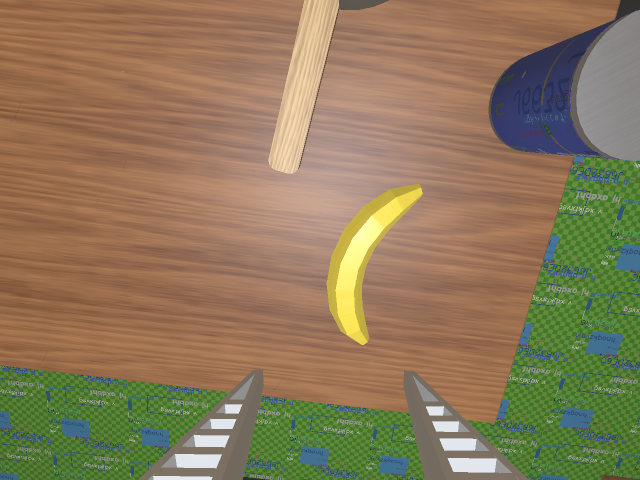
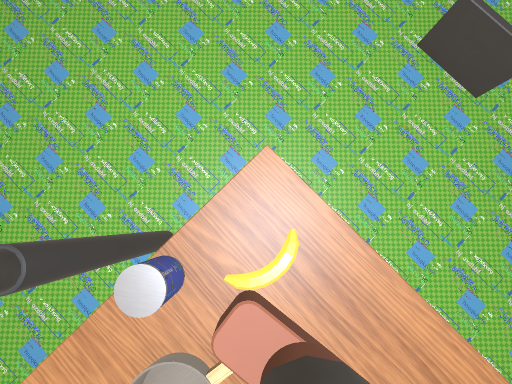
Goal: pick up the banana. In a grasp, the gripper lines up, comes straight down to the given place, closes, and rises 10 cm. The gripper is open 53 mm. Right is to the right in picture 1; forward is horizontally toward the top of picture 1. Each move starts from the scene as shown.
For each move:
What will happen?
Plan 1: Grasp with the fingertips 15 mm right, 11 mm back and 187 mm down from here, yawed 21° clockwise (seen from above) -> It's held firmly, and lifts cleanly.
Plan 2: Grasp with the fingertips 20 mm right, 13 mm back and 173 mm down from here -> It slips out of the fingers as they lift.
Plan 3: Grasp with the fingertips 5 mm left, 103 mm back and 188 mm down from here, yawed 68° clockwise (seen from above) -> The fingers miss it, and close on air.
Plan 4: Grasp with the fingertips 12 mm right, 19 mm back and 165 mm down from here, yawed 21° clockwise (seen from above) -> The fingers miss it, and close on air.
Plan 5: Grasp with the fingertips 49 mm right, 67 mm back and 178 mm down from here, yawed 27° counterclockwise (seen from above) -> A finger hits the banana on the way in.
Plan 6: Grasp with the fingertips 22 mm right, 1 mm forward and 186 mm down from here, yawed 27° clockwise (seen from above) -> It's held firmly, and lifts cleanly.
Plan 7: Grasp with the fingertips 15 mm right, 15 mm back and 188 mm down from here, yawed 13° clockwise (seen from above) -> It's held firmly, and lifts cleanly.
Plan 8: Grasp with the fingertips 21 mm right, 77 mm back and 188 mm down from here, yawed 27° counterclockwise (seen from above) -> It's held firmly, and lifts cleanly.
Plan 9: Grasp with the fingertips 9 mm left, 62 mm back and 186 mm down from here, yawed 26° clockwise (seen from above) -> A finger hits the banana on the way in.
